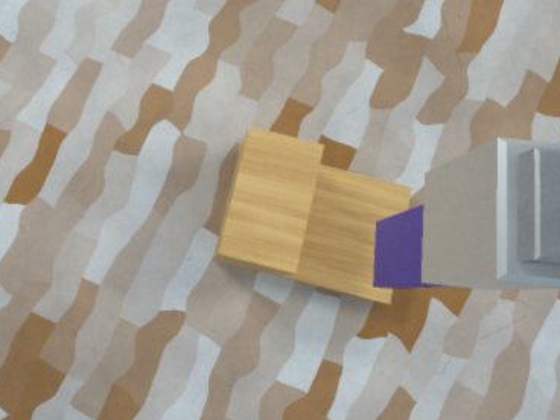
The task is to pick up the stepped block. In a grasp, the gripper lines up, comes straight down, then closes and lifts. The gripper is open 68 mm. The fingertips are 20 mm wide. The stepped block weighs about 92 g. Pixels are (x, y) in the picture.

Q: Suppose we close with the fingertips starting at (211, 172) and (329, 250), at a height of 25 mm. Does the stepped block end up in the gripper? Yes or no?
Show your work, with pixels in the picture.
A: Way in: clear.
The fingers overlap it by 28 mm from their tips.
Width at the pads: 43 mm
Once gripped, the pads press on it head-on.
Weight: about 92 g
Center of mass: (288, 213), 13 mm horizontally from the middle of where it's gripped
The pads can hold that.
Answer: Yes
